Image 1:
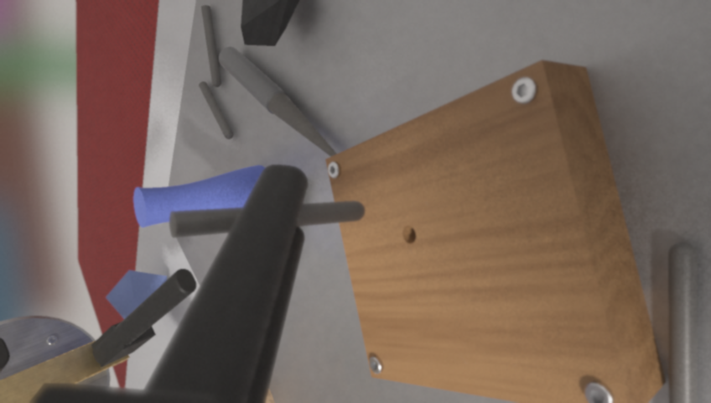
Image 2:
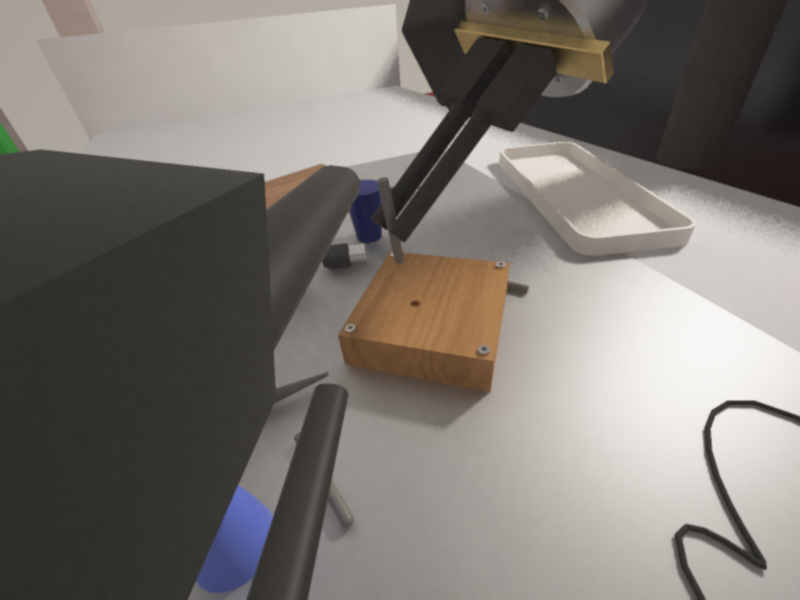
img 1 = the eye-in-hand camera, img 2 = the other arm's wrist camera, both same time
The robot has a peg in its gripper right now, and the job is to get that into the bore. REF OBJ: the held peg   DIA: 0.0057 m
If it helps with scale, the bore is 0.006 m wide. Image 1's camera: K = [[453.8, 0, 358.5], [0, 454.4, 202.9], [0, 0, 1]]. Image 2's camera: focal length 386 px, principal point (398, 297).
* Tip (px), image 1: (362, 210)
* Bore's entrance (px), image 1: (409, 234)
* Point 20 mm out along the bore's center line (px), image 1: (362, 246)
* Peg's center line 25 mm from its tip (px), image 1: (282, 216)
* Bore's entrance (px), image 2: (415, 303)
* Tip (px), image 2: (400, 263)
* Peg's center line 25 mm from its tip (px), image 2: (392, 225)
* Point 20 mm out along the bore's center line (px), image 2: (413, 275)
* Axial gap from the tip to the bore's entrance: 23 mm
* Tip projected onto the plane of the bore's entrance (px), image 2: (402, 294)
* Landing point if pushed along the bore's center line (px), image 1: (418, 200)
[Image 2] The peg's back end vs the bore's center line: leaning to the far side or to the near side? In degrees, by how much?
1 degree to the near side
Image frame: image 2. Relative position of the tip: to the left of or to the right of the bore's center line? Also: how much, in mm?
7 mm left
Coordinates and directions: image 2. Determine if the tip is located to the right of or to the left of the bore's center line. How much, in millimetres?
7 mm left
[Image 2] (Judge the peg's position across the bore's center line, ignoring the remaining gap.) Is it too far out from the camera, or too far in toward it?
Too far out from the camera, 10 mm.
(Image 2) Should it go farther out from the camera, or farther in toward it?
Farther in toward the camera, 10 mm.
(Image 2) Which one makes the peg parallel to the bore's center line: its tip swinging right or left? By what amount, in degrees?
6 degrees left
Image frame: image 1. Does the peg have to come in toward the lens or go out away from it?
out
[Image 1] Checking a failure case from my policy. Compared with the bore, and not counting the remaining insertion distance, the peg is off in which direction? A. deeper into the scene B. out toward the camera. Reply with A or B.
B
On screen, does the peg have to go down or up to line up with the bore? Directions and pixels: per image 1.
Down
